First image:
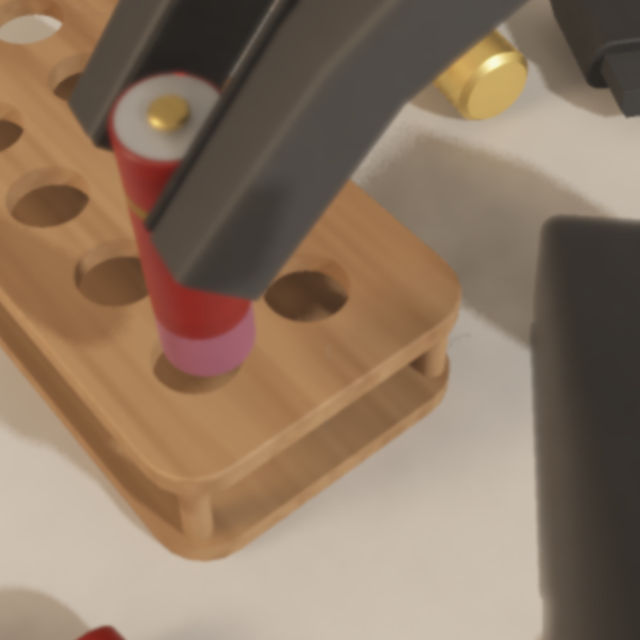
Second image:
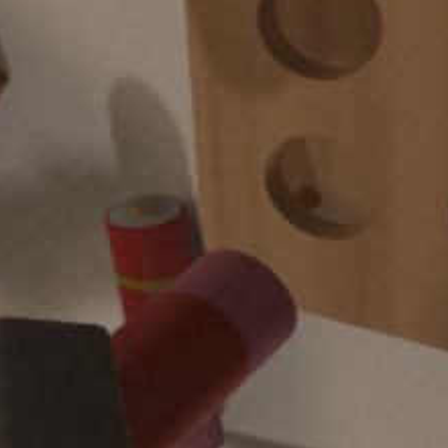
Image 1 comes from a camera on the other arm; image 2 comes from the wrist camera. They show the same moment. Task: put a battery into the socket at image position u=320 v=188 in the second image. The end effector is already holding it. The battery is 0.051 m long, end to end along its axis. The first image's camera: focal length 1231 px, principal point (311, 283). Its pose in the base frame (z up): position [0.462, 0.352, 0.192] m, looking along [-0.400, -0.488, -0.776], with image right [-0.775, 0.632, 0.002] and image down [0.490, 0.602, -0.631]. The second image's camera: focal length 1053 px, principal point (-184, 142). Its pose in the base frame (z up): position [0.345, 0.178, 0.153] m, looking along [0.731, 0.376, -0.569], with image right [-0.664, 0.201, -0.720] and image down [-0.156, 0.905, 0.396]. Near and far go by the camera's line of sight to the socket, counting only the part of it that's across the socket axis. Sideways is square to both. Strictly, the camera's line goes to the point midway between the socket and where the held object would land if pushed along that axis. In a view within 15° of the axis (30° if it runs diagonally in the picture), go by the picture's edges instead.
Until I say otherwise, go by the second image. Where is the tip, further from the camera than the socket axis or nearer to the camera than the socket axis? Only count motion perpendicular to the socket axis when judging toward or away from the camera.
further
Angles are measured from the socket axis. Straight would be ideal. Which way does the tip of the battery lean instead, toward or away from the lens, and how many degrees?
Toward the lens, 6°
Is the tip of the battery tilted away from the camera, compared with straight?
No
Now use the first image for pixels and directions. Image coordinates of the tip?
(208, 335)
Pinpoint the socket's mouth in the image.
(196, 355)
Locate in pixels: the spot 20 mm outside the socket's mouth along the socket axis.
(187, 278)
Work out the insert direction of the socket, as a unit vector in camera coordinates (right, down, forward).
[0.00, 0.63, 0.78]
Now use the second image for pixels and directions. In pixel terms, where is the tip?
(245, 296)
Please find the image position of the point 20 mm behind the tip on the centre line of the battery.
(151, 381)
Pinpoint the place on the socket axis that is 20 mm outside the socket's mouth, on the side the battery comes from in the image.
(247, 257)
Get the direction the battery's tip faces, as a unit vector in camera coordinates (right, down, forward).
[0.76, -0.44, 0.48]
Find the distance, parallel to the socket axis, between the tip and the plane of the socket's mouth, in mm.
16 mm
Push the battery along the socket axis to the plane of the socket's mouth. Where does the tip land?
(303, 239)
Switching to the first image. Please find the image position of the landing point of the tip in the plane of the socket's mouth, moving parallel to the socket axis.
(214, 396)
